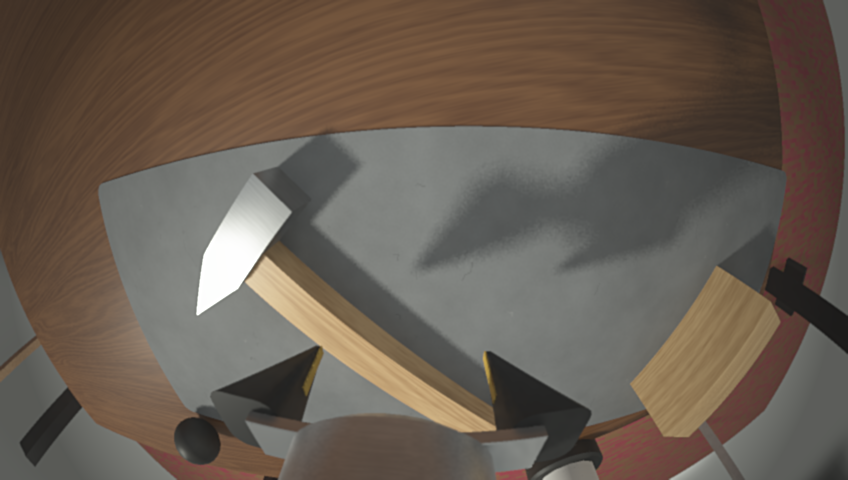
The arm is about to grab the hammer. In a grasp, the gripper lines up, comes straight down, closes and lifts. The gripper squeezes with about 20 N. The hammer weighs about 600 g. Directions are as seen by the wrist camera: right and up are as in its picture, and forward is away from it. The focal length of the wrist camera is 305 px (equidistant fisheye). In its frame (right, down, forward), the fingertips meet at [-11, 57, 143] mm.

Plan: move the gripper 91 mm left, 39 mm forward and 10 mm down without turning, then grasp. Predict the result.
A finger hits the hammer on the way in.
